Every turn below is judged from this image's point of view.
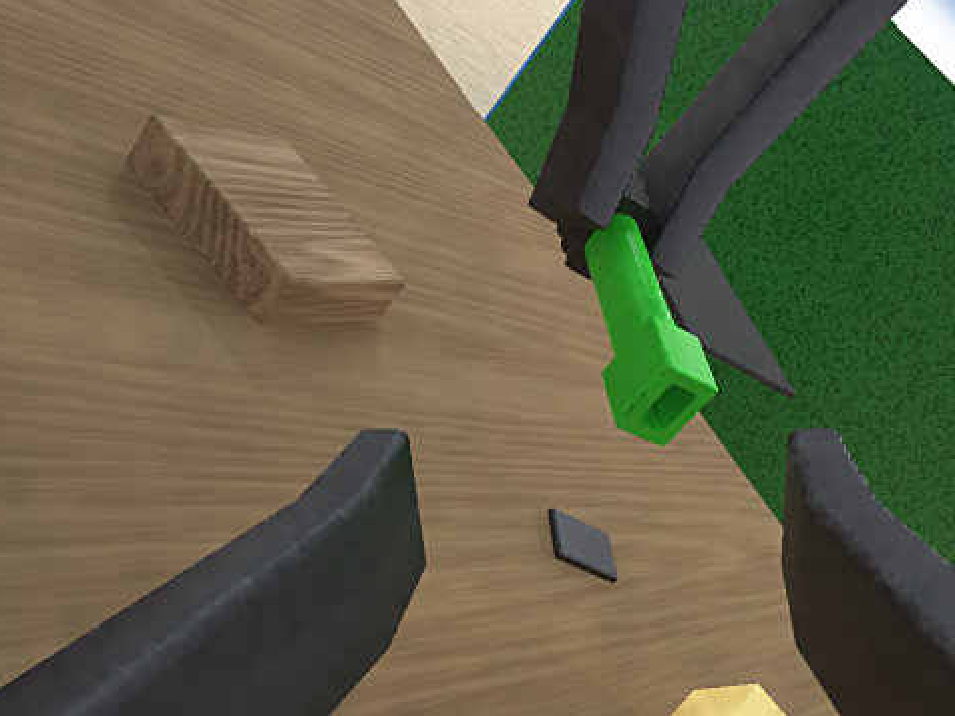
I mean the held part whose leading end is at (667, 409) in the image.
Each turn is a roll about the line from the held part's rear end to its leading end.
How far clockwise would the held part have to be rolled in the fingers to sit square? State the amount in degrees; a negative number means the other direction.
+4
